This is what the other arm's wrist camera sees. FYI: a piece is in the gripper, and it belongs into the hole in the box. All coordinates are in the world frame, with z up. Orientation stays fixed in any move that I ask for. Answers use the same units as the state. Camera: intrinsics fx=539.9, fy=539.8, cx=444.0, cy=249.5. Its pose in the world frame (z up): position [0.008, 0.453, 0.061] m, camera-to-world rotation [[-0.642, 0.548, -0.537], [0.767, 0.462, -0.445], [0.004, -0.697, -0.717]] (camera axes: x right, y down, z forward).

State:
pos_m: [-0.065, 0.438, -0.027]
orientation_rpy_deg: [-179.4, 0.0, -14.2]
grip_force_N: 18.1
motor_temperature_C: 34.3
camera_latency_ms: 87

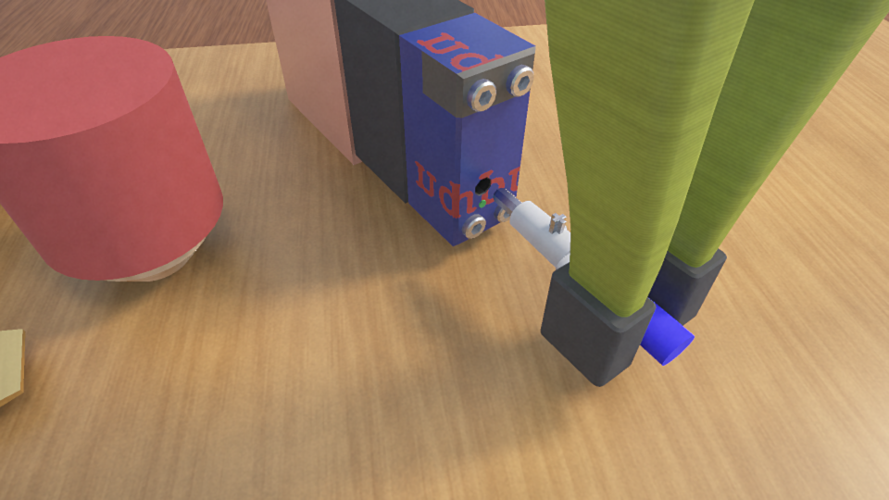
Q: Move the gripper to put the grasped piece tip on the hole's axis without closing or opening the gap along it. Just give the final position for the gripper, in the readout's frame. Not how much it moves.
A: [-0.064, 0.438, -0.027]
